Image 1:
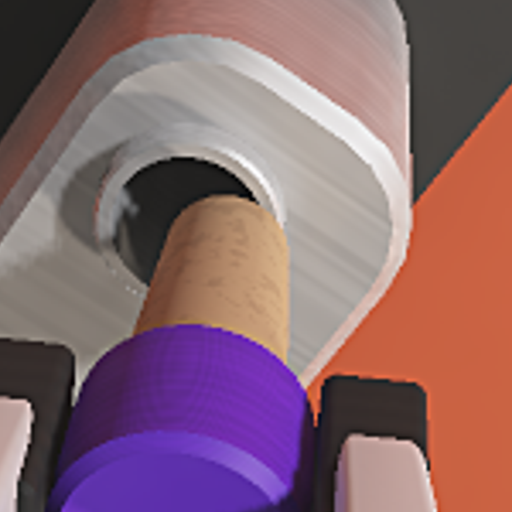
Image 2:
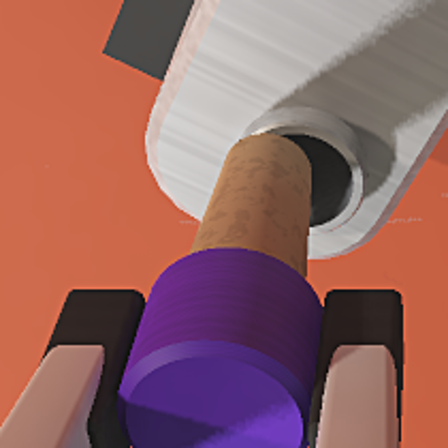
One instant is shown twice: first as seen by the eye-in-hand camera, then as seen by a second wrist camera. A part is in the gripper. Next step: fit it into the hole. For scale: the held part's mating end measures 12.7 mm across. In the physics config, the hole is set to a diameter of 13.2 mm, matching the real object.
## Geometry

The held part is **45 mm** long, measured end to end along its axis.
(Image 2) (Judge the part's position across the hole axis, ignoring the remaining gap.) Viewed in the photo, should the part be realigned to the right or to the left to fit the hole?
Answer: Right
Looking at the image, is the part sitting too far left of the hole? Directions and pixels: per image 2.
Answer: Yes
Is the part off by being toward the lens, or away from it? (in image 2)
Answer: Toward the lens, 0.6 mm.
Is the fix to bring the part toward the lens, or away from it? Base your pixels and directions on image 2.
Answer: Away from the lens, 0.6 mm.
